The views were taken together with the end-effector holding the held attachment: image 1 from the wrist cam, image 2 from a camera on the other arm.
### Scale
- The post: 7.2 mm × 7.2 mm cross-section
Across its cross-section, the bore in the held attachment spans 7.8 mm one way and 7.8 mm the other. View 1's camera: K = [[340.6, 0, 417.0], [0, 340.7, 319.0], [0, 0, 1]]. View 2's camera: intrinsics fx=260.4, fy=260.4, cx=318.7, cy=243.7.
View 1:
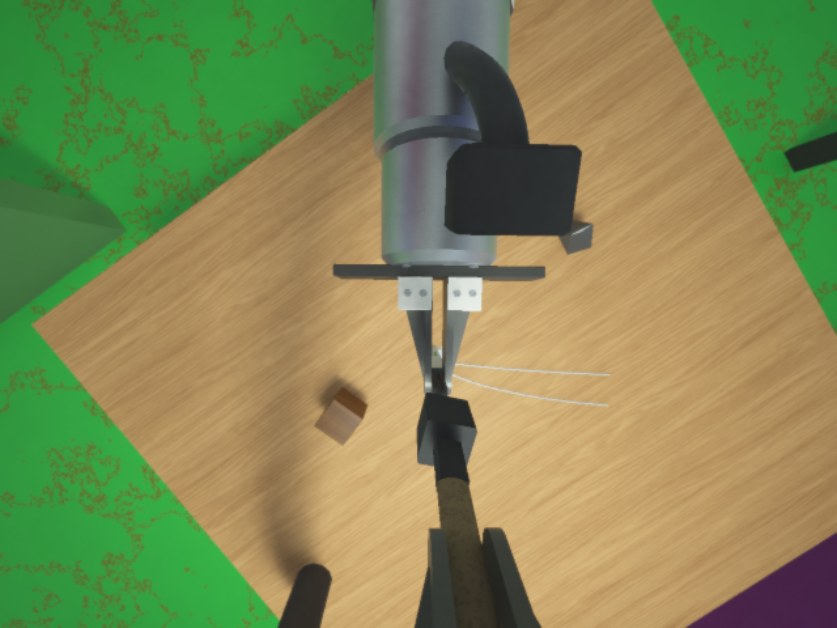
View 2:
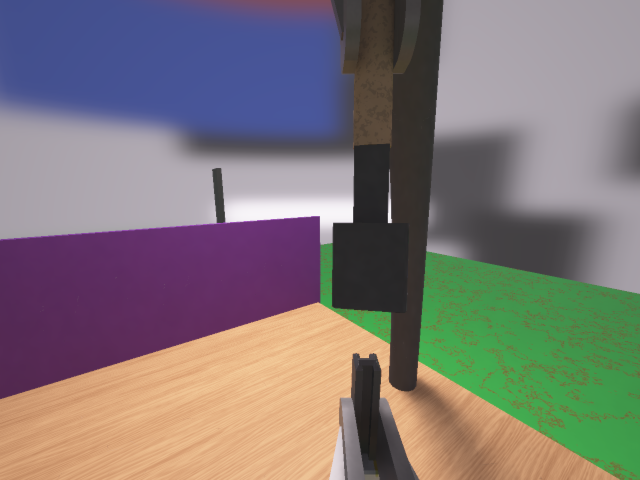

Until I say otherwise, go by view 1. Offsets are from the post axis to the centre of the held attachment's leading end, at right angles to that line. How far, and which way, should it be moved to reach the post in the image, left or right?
1.8 mm right
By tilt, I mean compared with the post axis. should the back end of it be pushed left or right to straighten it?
right
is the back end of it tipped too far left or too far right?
left
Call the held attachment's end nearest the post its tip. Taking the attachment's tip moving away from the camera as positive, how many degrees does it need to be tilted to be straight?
10°
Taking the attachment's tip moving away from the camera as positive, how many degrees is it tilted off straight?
-10°
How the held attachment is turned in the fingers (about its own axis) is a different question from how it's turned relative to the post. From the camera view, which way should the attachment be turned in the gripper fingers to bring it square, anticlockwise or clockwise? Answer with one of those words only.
anticlockwise
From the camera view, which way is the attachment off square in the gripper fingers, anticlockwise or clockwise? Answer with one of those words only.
clockwise
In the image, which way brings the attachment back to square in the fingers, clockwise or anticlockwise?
anticlockwise
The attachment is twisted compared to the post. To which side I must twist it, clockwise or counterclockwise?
Counterclockwise
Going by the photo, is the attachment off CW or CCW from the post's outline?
It's off 12° CW.
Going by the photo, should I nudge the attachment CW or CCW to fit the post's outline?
Nudge it 12° CCW.
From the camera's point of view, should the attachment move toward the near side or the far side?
Toward the near side.
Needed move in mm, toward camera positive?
3.7 mm
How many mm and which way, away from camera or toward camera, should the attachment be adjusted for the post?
3.7 mm toward the camera.
